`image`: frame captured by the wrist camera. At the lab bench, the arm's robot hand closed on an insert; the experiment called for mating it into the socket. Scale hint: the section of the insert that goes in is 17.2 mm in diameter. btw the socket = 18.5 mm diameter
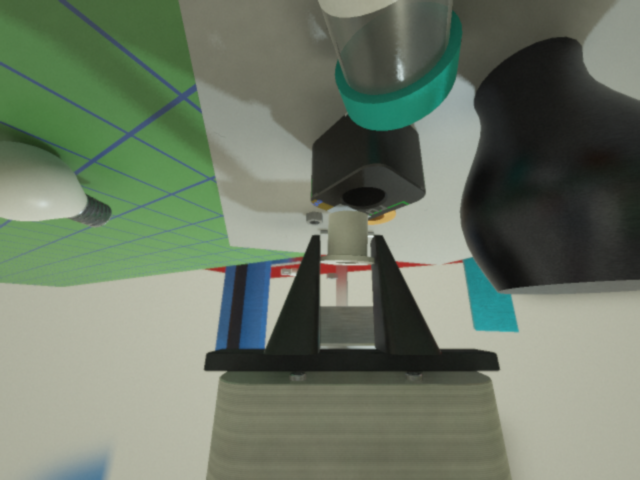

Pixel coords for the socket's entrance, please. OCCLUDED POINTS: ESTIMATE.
[363, 199]
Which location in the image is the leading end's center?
[348, 216]
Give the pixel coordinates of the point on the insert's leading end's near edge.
[347, 210]
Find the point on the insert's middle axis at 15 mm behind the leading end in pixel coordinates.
[347, 250]
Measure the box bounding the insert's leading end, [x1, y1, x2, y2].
[328, 210, 367, 221]
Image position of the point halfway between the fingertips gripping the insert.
[346, 238]
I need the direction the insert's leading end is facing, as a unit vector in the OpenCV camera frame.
[0.03, -0.99, 0.15]
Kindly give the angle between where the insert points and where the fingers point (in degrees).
10°
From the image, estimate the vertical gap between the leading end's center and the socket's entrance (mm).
6.8 mm
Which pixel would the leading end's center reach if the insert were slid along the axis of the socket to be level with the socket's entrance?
[347, 202]
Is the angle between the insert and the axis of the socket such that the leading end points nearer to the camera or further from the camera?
Nearer
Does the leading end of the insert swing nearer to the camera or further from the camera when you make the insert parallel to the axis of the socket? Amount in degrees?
Further, 7°
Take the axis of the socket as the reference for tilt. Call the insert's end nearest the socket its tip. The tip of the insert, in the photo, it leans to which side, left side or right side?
right
